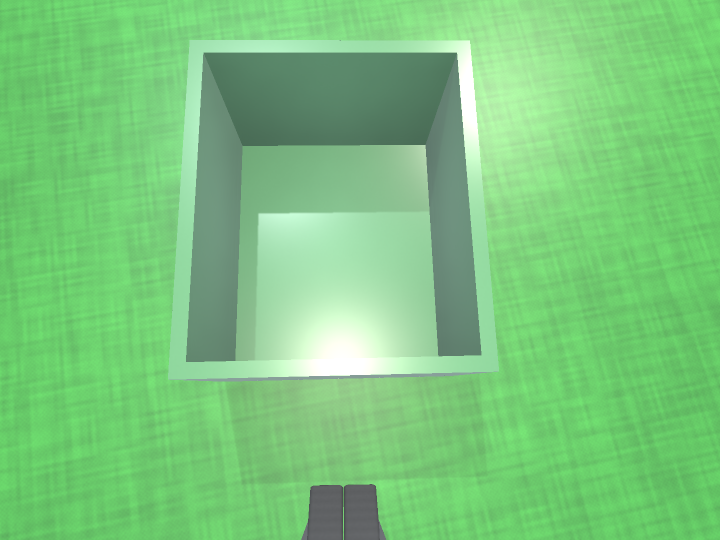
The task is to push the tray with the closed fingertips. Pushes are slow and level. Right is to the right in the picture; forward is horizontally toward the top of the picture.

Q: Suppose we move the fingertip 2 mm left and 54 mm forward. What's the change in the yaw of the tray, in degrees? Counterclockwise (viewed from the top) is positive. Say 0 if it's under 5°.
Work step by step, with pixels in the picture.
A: The push goes from (343, 493) to (338, 300).
In the picture, it goes mostly up.
The center of mass is at (335, 233). Projected to the push's height, it's at (334, 224).
The push's line passes through the center of mass.
Pushing up, through the center of mass, slides it with almost no turn.
Answer: 0

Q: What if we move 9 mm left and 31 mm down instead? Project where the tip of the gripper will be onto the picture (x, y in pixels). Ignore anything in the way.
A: (317, 473)

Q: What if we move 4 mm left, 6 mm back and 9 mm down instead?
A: (329, 510)
